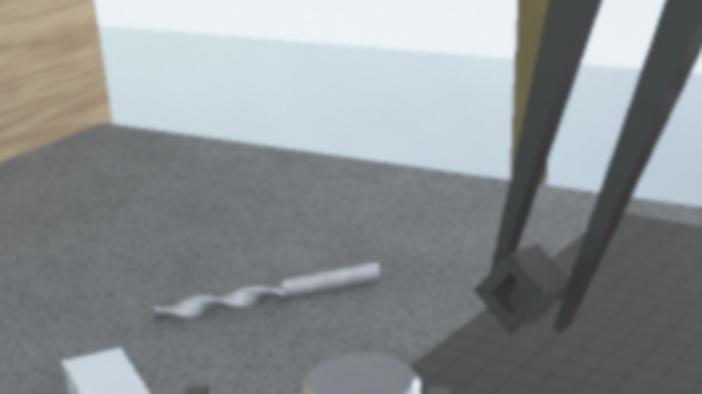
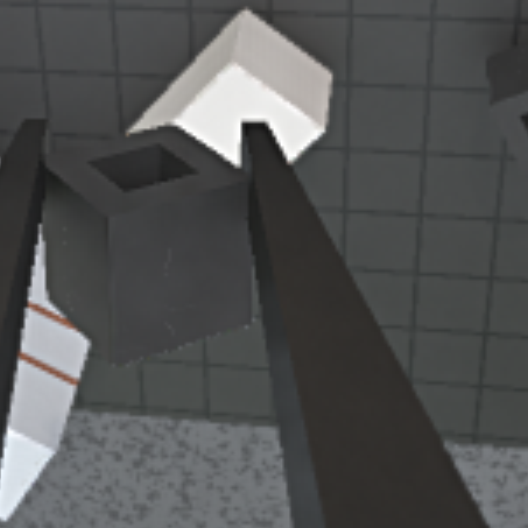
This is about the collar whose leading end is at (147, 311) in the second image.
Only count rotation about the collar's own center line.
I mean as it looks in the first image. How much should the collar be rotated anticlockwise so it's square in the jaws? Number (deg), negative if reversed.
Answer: +29

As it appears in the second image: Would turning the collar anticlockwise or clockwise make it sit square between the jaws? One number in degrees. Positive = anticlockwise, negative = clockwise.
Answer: -29

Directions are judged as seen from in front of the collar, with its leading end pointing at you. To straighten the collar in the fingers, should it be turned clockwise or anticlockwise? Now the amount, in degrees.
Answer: anticlockwise, 29 degrees
